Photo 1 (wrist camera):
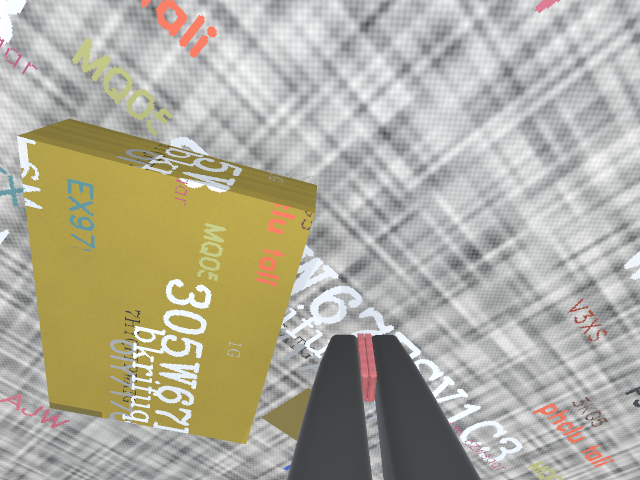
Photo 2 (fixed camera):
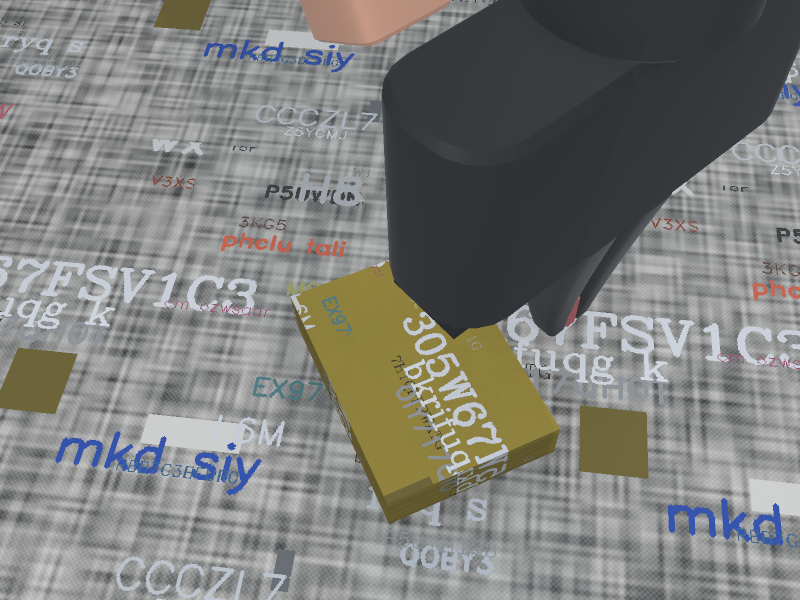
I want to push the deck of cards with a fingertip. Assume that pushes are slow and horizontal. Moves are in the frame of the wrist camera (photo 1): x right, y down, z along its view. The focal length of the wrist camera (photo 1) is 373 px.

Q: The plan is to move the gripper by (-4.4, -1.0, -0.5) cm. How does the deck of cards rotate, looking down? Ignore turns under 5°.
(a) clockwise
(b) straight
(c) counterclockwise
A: b
